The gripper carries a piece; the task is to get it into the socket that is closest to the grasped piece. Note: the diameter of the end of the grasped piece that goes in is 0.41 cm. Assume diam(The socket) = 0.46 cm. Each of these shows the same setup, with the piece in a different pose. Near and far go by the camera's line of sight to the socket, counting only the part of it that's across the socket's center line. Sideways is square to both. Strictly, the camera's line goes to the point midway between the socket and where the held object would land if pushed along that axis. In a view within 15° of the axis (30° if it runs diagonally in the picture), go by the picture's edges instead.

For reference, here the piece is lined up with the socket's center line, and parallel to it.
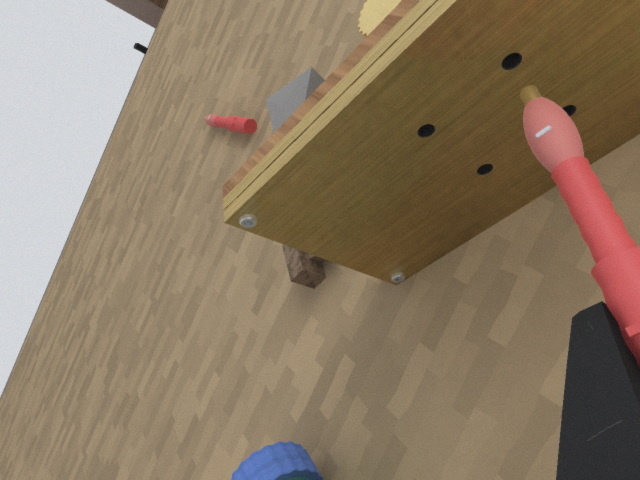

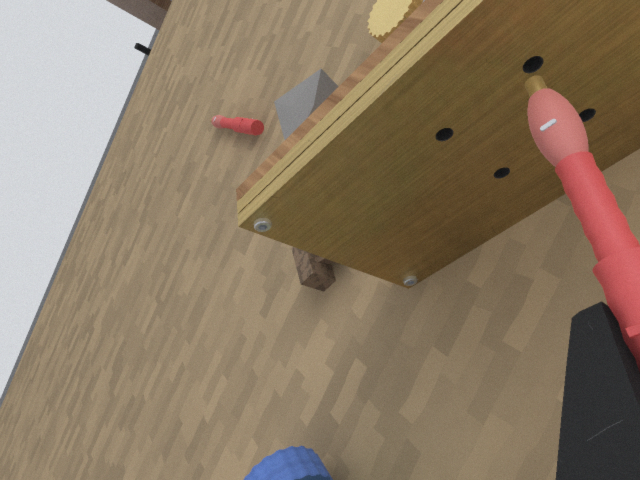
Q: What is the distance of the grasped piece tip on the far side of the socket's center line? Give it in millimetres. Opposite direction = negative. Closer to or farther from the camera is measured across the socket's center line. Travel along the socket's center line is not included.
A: -4.6

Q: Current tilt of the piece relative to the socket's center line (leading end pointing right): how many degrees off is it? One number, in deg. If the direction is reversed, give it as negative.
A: 2

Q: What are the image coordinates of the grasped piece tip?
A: (533, 81)

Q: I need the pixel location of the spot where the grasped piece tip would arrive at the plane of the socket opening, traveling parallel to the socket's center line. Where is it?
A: (519, 57)

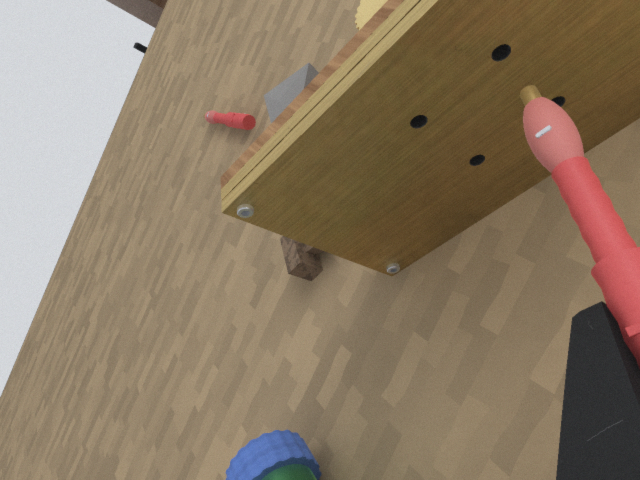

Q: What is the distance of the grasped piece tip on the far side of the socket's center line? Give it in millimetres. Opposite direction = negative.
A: -0.3

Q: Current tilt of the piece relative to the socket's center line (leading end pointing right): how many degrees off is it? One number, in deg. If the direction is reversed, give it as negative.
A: 0

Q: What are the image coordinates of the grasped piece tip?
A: (528, 91)

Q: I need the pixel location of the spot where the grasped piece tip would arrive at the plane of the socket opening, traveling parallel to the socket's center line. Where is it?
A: (505, 49)

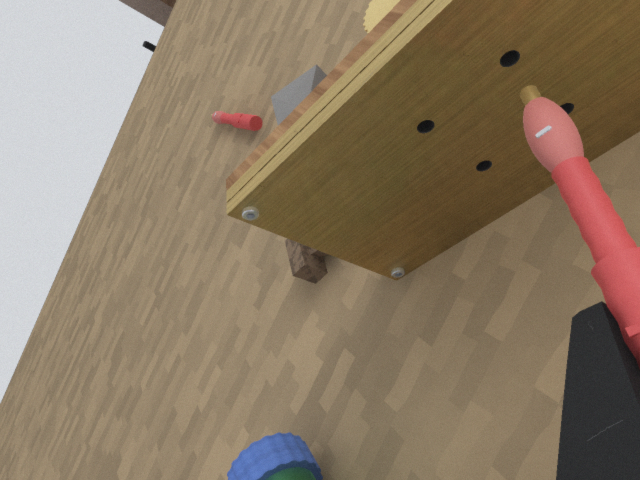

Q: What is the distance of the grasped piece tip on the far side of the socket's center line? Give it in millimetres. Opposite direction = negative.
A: -1.3

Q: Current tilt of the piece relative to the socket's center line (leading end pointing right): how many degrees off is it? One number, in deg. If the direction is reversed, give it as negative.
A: -1

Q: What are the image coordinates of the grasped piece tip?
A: (528, 91)

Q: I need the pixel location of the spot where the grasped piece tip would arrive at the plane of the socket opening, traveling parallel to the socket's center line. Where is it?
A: (509, 54)

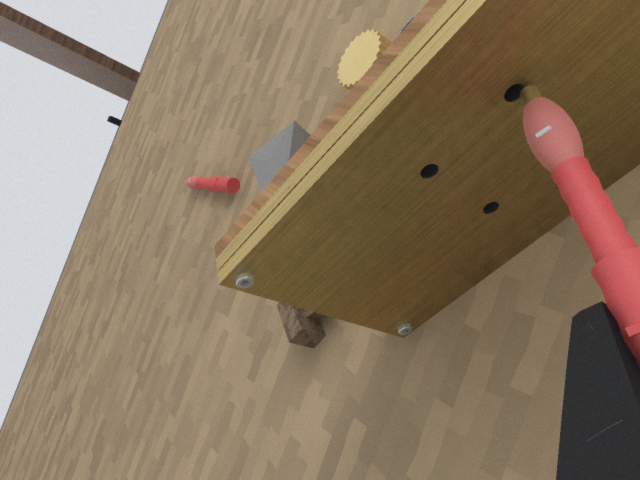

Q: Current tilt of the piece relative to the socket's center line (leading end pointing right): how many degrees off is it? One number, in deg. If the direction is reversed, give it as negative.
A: 8

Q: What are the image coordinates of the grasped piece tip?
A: (528, 91)

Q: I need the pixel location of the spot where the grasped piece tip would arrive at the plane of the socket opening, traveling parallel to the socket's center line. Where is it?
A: (525, 88)

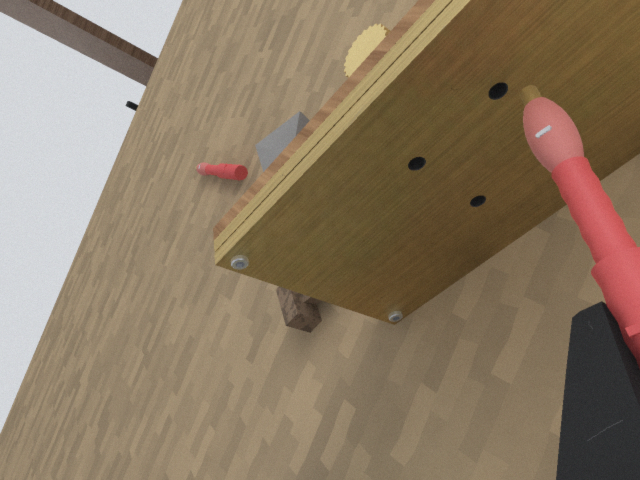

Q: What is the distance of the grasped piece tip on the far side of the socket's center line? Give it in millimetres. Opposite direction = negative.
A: -0.7

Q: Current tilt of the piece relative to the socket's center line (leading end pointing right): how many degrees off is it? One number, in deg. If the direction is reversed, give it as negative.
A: 5

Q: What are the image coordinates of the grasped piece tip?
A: (528, 91)

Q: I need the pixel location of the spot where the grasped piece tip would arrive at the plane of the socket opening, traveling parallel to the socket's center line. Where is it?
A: (516, 75)

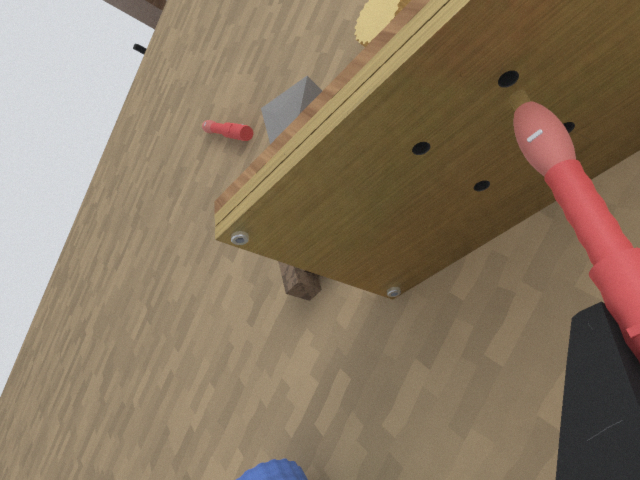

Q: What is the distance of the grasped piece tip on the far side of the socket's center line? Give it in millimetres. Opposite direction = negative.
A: 1.2

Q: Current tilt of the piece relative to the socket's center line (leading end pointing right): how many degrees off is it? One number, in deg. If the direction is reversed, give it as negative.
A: -2

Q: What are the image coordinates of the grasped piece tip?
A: (517, 96)

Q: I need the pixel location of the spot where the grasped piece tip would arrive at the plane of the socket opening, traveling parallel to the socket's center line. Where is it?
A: (509, 82)

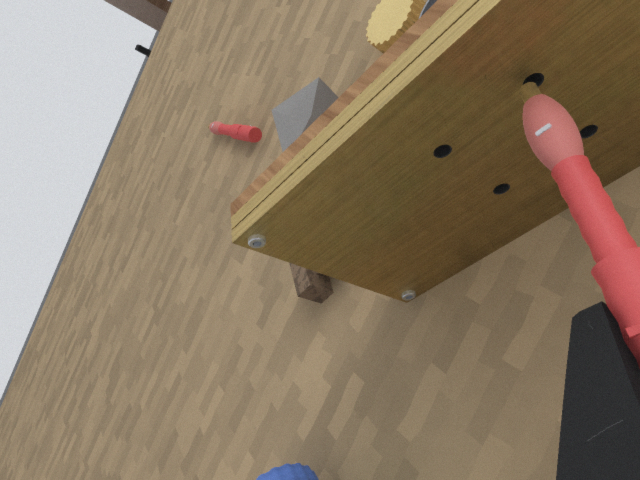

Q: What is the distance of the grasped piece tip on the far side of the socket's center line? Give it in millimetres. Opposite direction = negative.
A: -2.2

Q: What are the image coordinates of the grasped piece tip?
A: (527, 88)

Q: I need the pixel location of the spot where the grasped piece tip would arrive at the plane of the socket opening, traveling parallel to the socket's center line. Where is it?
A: (523, 80)
